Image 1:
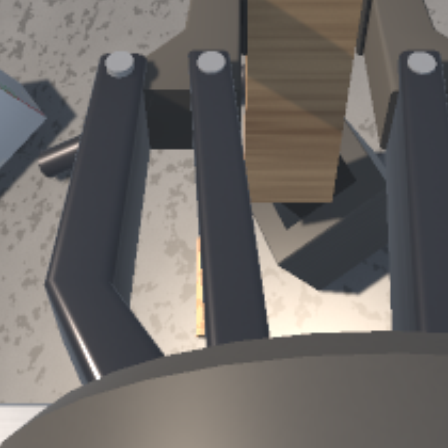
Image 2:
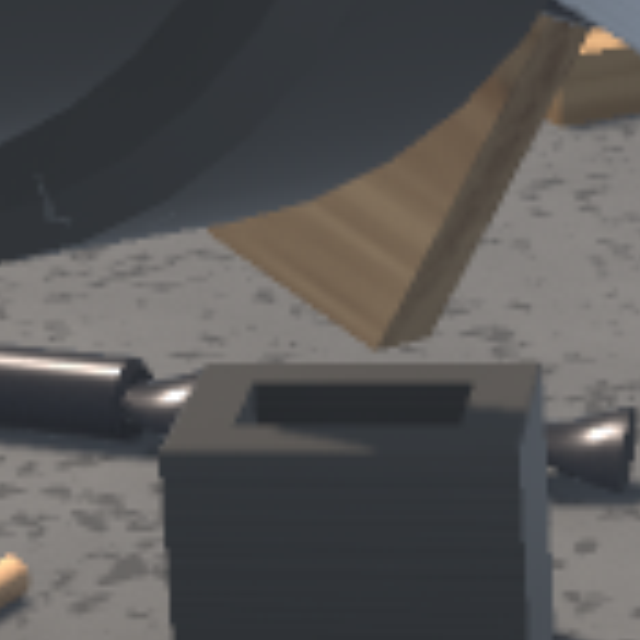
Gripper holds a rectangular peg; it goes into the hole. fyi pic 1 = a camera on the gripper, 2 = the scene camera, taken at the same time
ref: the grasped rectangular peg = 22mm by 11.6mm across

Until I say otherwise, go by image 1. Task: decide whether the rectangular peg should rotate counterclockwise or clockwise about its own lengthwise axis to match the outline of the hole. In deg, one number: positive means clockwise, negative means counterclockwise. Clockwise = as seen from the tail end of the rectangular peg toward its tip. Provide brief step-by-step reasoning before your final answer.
Across its tip, its midline runs from (244, 182) to (329, 182)
Matched to the hole, that would run from (247, 197) to (324, 168)
So it's rolled about 23° clockwise
Final answer: -23

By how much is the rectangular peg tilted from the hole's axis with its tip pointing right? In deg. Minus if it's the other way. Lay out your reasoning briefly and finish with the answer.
Tip at (286, 182)
50 mm back along its center line: (297, 49)
If it were straight, that would be at (193, 104)
The difference has a component of 94.3 px right
At about 4.38 px/mm, that's 94.3 / 4.38 = 21.5 mm
Its tail end leans asin(21.5 / 50) = 25° that way, so its tip points left
Final answer: -25

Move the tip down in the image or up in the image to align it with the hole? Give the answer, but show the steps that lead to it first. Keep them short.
Tip at (286, 182), hole at (310, 186)
Gap along the axis ≈ 13.5 mm
Pushed straight in, it lands at (306, 198)
Its miss has a component of 11.8 px down in the image
Scale that way ≈ 3.65 px/mm
Offset = 11.8 / 3.65 = 3.2 mm
Final answer: up

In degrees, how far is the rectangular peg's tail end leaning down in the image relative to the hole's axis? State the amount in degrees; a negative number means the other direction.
-13

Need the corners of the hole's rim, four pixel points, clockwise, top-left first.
(266, 191), (333, 144), (356, 181), (286, 230)

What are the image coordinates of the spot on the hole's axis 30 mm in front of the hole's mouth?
(264, 146)

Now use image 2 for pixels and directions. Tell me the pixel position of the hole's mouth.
(354, 403)

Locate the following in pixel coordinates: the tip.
(318, 285)

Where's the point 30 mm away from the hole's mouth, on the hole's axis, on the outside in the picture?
(337, 121)

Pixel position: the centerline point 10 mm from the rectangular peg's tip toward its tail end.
(361, 201)

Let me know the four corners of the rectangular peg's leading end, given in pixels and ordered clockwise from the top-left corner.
(206, 232), (264, 221), (429, 337), (375, 351)

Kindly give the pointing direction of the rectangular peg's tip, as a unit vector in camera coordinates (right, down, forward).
[-0.42, 0.87, 0.26]

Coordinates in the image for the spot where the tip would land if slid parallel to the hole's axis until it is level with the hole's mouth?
(325, 411)
